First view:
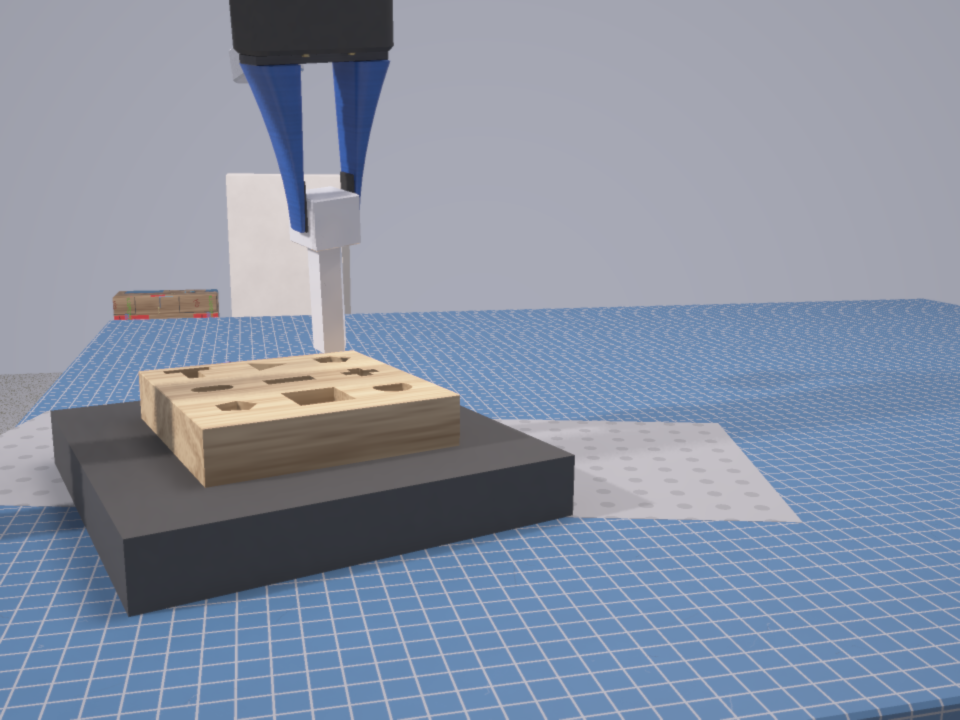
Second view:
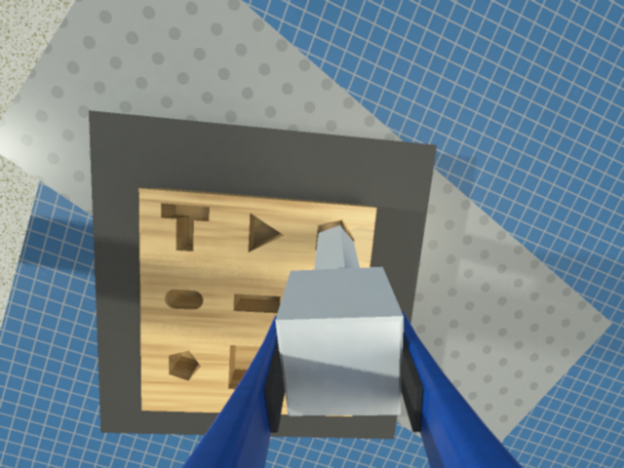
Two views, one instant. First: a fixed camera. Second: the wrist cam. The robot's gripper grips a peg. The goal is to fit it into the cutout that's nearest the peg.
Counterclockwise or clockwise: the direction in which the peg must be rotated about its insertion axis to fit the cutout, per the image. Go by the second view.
clockwise

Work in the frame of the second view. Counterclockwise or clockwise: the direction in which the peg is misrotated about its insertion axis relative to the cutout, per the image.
counterclockwise

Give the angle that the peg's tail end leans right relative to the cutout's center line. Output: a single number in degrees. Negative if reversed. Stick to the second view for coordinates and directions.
-6

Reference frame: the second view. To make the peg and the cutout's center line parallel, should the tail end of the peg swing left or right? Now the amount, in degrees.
6° right

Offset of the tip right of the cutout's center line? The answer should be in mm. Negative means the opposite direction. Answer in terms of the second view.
-0.6

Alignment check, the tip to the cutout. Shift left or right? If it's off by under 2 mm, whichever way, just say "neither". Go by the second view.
neither

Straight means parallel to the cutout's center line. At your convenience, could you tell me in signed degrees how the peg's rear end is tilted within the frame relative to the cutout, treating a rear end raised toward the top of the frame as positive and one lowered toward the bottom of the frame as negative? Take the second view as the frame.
-9°

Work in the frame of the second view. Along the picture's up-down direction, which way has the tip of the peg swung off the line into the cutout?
Upward

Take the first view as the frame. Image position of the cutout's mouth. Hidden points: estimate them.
[331, 359]

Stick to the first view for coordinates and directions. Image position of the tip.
[331, 347]

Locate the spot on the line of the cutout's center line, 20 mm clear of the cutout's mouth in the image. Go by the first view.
[331, 332]

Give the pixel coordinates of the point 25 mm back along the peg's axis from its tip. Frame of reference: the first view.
[329, 315]

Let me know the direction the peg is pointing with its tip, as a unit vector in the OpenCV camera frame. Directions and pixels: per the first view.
[-0.01, 0.92, 0.38]

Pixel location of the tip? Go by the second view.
[334, 242]

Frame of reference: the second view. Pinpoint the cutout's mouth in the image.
[333, 239]

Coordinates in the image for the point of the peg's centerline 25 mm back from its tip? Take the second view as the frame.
[335, 257]

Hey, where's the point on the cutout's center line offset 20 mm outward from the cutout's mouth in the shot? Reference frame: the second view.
[337, 244]

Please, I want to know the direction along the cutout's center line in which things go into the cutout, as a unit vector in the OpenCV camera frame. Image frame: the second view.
[-0.06, -0.16, 0.98]

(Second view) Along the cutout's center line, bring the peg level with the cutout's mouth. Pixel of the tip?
[333, 240]

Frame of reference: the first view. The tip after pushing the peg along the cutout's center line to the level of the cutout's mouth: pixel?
[331, 359]
